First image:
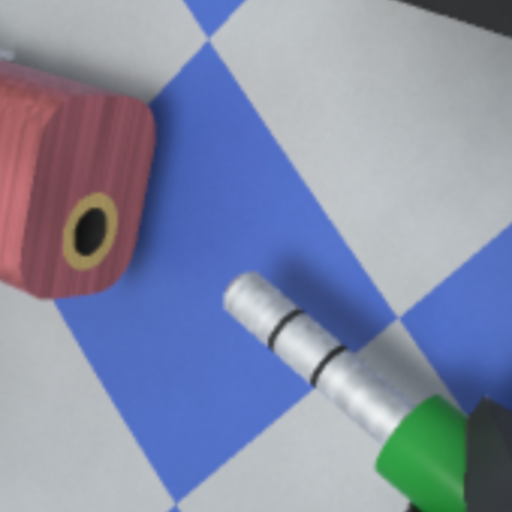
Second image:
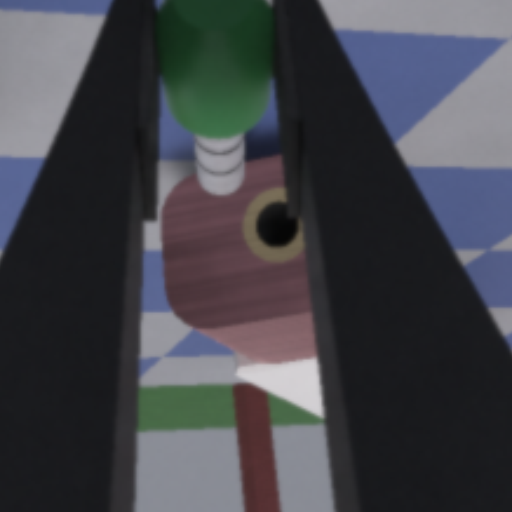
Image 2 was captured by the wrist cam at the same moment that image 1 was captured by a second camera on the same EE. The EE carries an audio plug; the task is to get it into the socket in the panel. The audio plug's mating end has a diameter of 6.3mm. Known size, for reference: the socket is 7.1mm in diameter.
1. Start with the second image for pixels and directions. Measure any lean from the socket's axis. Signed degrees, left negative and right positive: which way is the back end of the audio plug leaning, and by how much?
+18.8°

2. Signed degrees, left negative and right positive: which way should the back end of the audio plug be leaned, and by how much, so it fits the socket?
-18.8°
